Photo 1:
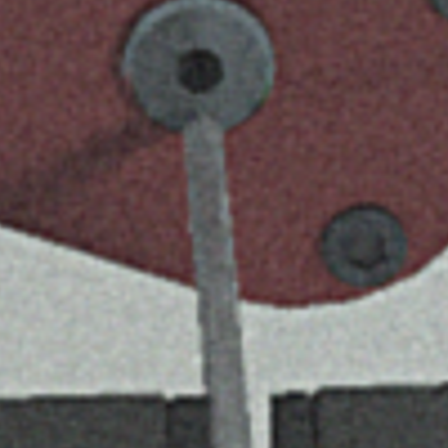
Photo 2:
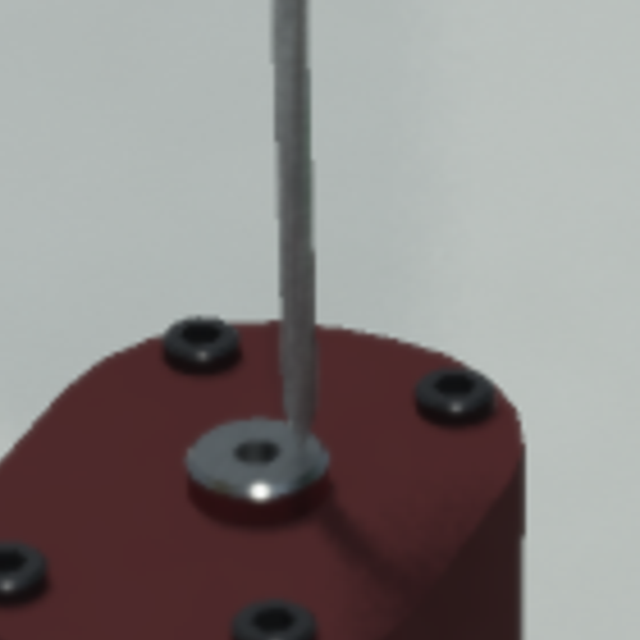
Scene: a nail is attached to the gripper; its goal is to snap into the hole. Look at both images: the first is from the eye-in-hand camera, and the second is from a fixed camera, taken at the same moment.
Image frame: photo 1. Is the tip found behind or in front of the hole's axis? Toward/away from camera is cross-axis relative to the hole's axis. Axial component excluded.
Behind
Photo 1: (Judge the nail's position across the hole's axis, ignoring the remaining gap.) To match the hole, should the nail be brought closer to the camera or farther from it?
Closer
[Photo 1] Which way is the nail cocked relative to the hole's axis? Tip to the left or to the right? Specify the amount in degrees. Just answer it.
Left, 1 deg
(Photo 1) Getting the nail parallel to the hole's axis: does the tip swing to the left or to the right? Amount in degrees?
Right, 1 deg
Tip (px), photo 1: (201, 116)
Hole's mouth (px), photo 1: (199, 71)
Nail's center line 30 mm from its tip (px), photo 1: (222, 363)
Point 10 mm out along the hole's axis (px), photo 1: (200, 142)
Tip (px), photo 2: (301, 449)
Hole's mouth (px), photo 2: (257, 452)
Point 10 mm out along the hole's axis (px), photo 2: (252, 286)
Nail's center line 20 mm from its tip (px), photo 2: (292, 106)
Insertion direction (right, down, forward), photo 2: [0.00, 0.83, 0.56]
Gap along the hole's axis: 0.2 mm
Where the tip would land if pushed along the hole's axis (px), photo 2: (301, 451)
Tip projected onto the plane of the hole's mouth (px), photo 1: (201, 115)
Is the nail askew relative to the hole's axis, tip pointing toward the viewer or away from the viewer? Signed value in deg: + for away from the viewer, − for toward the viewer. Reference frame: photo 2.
-1
